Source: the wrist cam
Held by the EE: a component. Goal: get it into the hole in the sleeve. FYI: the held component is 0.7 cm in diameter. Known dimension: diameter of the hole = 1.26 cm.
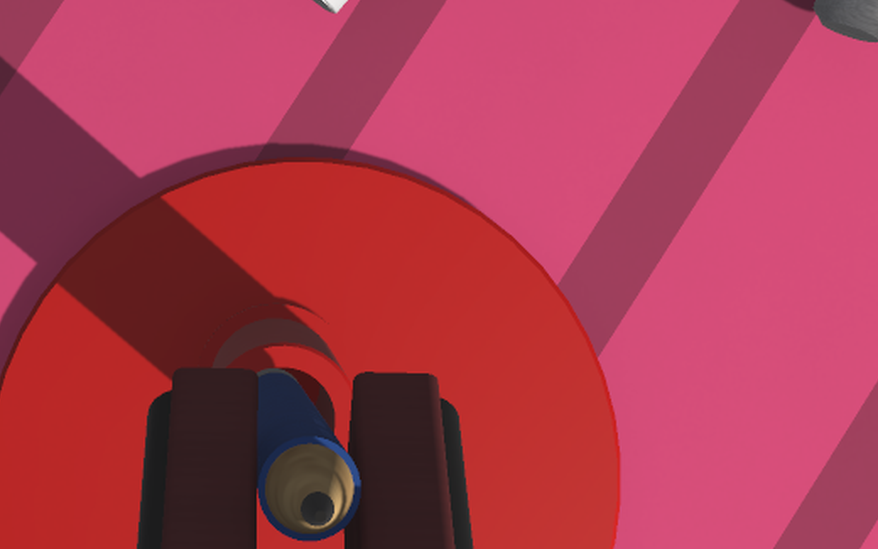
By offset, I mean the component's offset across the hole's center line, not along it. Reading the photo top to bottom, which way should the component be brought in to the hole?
Toward the bottom
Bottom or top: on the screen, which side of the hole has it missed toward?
top
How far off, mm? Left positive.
1.3 mm
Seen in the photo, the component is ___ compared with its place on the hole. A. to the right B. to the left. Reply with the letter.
B
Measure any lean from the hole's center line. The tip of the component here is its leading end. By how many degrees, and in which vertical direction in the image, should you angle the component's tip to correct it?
3° up
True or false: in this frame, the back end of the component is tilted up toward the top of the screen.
True
